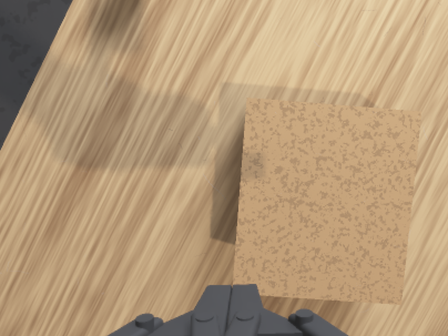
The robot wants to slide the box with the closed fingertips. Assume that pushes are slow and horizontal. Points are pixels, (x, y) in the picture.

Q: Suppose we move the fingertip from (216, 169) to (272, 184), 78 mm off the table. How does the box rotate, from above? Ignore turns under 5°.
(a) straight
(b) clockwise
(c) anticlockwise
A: a
